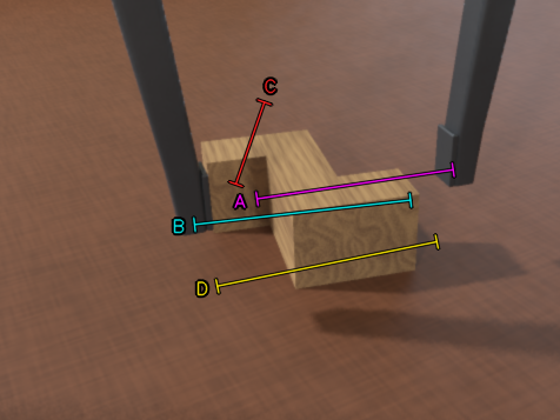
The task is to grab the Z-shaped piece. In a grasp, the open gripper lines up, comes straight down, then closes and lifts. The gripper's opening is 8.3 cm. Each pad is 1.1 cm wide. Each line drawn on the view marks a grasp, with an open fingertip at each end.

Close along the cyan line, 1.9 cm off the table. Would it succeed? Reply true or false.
true
